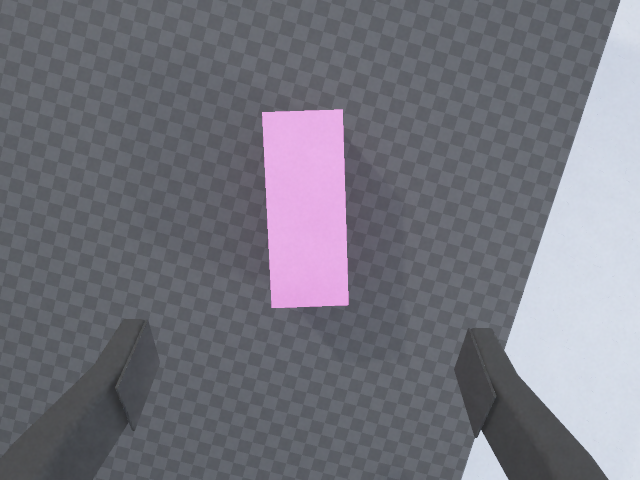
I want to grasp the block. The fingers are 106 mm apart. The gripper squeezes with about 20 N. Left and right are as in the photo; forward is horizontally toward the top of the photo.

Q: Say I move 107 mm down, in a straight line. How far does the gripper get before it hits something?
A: All the way
